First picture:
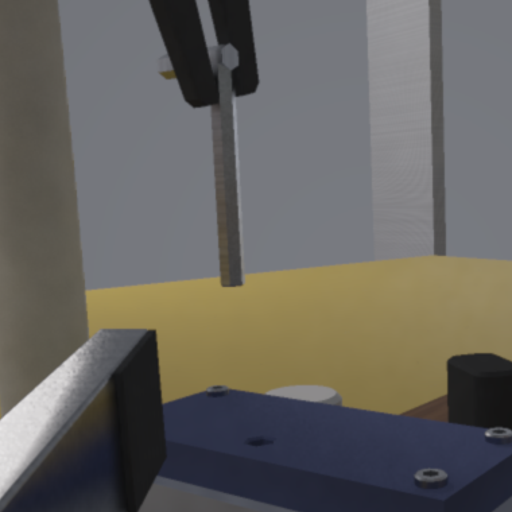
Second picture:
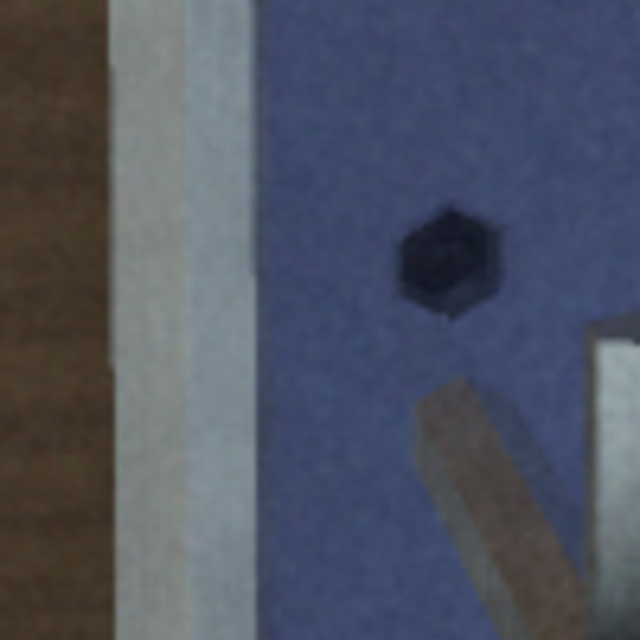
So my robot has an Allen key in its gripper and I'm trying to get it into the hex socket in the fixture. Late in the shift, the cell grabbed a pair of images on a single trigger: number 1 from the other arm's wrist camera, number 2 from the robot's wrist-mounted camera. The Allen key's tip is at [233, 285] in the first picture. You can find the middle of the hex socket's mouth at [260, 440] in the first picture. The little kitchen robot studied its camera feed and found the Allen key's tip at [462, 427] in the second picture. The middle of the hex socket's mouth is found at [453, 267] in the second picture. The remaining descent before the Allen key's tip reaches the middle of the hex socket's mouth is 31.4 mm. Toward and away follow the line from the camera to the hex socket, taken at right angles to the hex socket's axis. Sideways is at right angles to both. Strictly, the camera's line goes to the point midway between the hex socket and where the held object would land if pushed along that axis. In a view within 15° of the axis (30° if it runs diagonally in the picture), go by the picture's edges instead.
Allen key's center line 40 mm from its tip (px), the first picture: [221, 68]
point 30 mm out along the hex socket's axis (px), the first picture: [252, 290]
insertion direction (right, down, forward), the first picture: [0.03, 0.99, 0.13]
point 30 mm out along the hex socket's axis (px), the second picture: [556, 434]
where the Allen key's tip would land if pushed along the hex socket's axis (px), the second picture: [367, 253]
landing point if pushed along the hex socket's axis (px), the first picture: [241, 446]
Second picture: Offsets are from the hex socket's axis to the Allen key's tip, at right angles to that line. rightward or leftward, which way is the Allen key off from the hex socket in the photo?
leftward
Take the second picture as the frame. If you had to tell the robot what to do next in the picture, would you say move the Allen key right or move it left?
I'd say move it right.
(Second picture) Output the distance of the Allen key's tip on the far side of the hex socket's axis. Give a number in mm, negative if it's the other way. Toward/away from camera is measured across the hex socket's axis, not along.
-3
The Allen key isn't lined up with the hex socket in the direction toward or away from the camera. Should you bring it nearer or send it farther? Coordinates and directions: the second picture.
Farther
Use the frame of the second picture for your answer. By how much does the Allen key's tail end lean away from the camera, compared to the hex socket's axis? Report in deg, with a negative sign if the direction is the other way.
0
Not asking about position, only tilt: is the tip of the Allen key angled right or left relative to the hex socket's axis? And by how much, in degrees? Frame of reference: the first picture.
0°
